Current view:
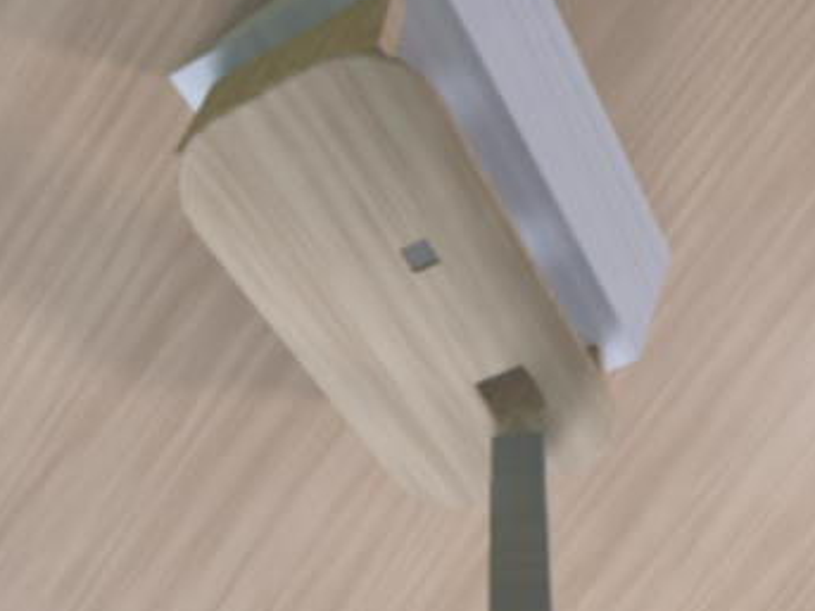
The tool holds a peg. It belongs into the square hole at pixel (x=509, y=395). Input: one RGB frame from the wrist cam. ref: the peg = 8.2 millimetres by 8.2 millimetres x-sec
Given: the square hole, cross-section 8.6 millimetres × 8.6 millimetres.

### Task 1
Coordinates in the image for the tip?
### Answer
[519, 454]
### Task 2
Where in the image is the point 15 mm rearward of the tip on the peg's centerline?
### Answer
[520, 522]
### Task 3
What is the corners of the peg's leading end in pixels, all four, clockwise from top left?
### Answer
[490, 436], [544, 432], [548, 472], [495, 476]
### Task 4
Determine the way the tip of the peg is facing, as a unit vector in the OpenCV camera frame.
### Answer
[0.02, -0.65, 0.76]
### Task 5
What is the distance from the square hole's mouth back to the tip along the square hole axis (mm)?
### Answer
2.1
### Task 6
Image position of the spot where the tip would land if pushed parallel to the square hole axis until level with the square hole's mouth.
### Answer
[519, 445]
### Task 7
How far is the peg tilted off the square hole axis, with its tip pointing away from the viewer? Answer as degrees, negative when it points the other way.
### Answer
1.6
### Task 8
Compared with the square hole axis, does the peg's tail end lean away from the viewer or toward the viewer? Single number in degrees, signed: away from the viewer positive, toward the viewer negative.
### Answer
-1.6
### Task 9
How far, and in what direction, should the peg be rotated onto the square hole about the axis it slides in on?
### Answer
21.6 degrees counterclockwise
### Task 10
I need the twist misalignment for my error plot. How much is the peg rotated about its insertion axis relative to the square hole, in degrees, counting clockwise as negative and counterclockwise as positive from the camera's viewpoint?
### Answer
-21.6°
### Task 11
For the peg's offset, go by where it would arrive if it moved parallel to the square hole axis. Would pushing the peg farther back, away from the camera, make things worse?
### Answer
Yes
